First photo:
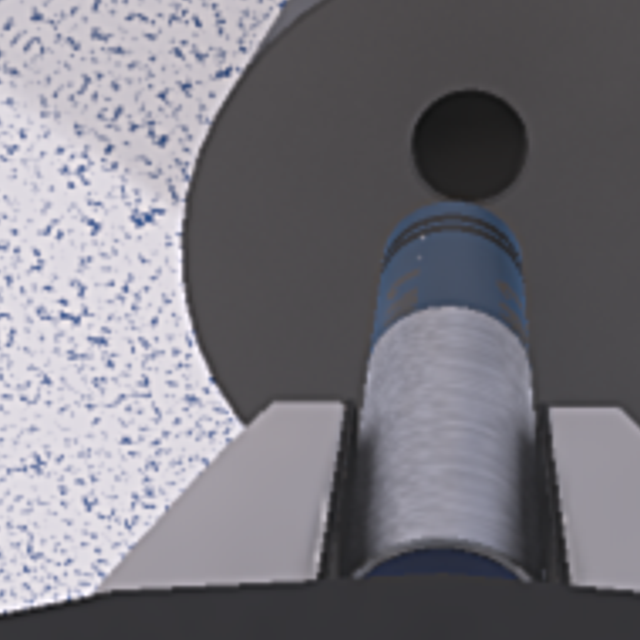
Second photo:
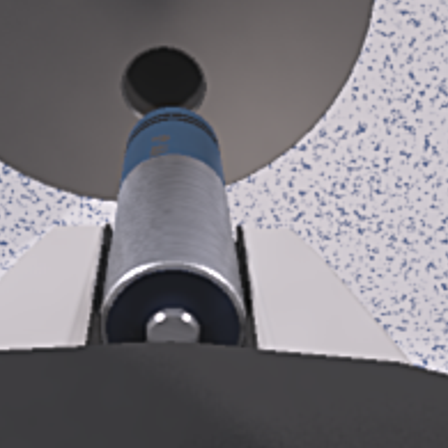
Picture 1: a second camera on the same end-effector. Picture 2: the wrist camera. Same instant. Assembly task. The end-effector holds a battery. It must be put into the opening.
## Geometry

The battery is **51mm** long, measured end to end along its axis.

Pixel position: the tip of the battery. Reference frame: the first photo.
(452, 262)
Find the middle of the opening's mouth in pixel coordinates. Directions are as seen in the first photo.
(469, 148)
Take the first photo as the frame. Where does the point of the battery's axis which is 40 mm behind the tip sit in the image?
(444, 522)
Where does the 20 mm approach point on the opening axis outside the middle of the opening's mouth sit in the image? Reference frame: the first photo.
(471, 204)
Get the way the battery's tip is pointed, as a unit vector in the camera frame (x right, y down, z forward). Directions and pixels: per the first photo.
[0.03, -0.48, 0.87]
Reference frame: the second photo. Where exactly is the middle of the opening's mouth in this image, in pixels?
(163, 86)
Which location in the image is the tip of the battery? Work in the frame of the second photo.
(172, 150)
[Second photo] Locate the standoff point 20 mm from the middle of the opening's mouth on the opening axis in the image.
(161, 128)
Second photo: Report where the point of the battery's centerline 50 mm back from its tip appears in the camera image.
(172, 329)
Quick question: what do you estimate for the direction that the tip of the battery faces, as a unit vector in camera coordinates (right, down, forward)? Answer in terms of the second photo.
[0.01, -0.32, 0.95]
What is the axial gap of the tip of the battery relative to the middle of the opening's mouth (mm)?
32.2 mm
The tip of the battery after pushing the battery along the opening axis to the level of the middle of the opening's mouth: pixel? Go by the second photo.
(174, 78)
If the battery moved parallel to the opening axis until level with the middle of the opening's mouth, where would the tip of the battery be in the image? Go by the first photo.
(453, 160)
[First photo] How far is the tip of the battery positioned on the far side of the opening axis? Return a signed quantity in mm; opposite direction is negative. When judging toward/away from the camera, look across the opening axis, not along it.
1.6
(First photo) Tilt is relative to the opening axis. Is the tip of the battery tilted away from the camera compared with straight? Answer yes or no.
no
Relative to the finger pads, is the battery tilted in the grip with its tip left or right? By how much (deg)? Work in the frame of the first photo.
right, 0.5°
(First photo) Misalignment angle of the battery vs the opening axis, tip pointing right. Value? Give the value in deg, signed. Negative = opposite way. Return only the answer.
0.6
